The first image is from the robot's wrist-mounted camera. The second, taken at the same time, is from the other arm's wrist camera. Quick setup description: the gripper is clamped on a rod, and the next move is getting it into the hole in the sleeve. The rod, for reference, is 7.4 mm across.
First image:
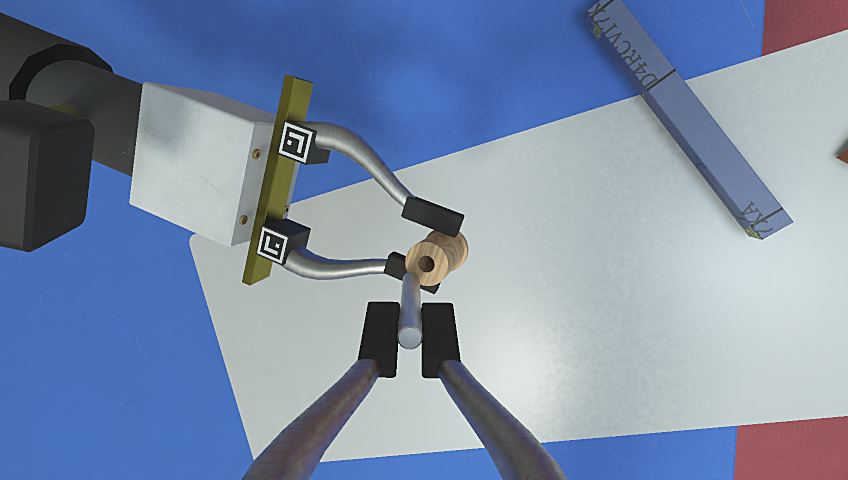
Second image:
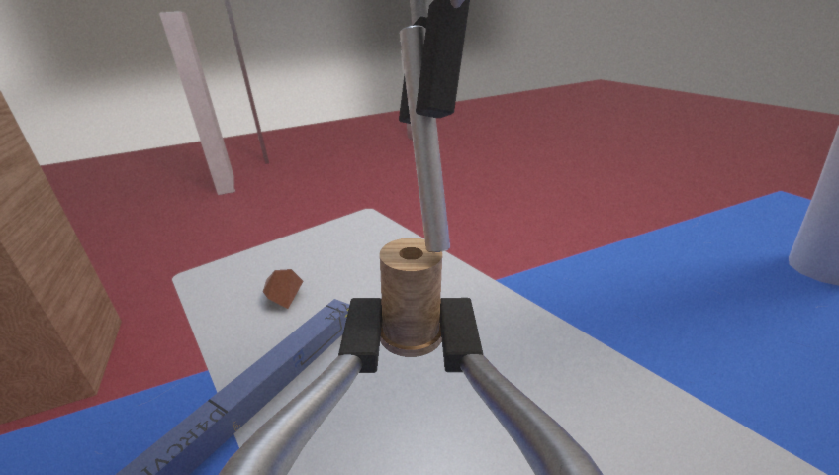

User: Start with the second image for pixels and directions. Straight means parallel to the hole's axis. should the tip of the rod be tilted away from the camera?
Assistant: yes
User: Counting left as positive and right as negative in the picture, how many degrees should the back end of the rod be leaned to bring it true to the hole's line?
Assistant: -8°
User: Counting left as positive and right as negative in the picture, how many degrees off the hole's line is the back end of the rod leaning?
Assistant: 8°
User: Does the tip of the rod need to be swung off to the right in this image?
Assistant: No.
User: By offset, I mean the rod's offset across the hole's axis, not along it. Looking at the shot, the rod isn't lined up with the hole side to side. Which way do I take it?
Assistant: Left
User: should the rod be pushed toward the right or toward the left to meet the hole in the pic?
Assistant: toward the left
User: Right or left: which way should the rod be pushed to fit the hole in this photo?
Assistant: It should be pushed to the left.
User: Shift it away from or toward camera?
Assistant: Away
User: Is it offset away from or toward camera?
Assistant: Toward
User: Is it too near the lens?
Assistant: Yes
